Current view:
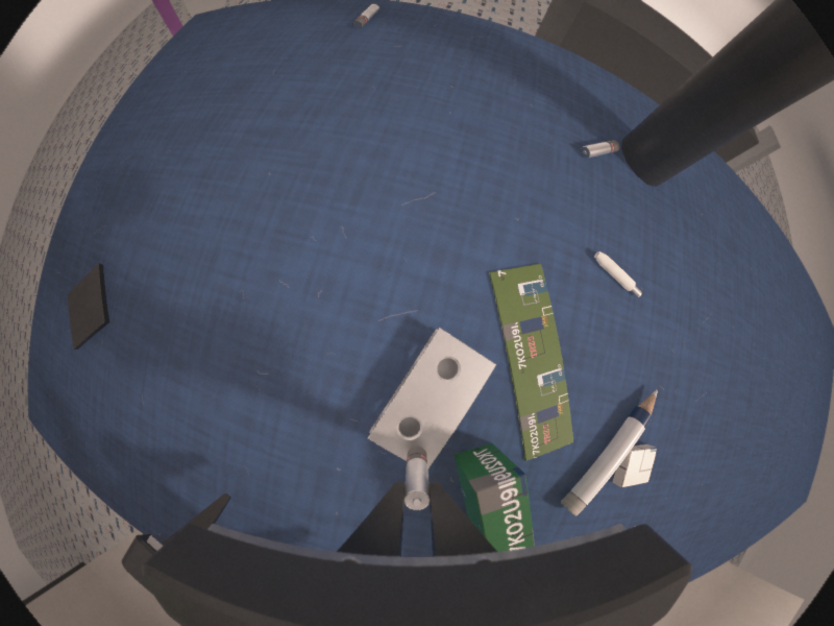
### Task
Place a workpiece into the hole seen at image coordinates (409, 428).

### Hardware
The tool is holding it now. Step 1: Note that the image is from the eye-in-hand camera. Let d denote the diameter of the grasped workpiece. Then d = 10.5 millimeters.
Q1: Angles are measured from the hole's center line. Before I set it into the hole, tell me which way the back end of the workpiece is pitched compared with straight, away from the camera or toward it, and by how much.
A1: Away from the camera by 5°

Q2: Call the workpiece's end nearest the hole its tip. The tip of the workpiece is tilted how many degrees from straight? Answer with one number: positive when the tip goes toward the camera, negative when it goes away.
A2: +5°

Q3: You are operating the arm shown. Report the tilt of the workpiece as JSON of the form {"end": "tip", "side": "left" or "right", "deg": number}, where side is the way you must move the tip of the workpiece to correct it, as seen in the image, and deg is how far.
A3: {"end": "tip", "side": "left", "deg": 6}

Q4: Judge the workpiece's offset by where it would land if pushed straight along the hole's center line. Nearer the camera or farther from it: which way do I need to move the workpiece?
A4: Nearer the camera.

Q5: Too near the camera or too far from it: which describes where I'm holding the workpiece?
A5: Too far from it.
